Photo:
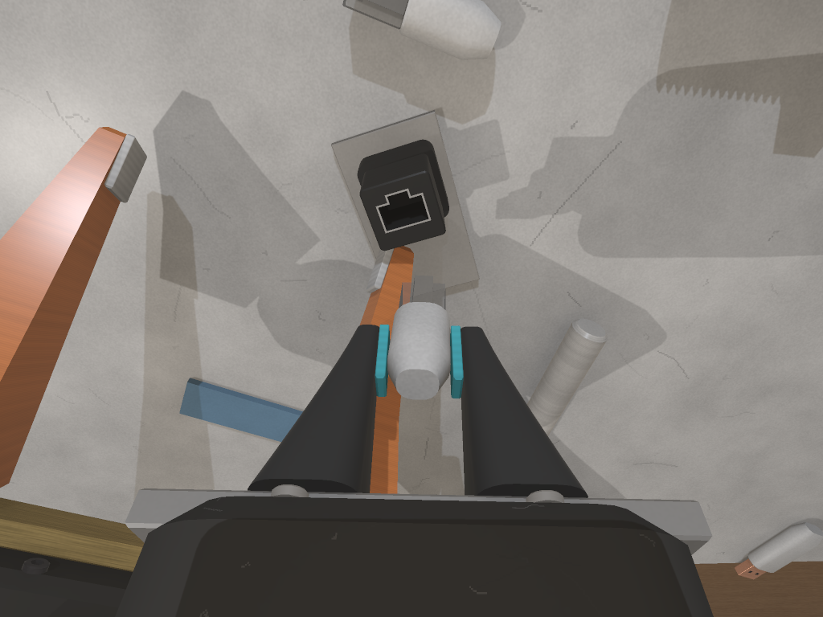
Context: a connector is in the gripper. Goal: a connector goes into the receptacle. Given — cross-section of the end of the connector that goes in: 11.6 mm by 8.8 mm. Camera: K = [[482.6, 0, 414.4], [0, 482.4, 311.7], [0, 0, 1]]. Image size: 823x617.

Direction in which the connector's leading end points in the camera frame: [0.05, -0.53, 0.85]

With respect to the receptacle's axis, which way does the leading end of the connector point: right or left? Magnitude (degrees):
Right, 3 deg

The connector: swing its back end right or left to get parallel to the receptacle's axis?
Right
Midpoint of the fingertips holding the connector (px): (419, 334)
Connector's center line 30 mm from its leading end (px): (419, 359)

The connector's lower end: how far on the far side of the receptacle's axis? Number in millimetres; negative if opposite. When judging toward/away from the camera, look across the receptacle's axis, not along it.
19

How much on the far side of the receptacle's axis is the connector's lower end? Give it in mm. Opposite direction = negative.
19

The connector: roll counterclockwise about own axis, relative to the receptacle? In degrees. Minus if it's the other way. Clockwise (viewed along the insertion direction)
-18

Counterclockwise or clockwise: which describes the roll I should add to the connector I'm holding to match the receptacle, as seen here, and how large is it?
Counterclockwise, 18°.
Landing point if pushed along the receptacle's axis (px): (422, 273)
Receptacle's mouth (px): (403, 213)

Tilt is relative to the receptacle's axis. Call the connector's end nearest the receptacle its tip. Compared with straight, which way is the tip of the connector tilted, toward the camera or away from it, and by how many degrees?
Away from the camera, 2°

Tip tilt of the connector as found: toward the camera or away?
As found, the tip is tilted 2° away from the camera.

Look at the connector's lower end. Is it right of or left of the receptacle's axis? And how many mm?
Right, 5 mm

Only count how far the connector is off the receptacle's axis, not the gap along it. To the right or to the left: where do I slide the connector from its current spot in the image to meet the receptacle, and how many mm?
To the left, 5 mm
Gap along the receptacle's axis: 11 mm
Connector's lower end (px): (423, 293)
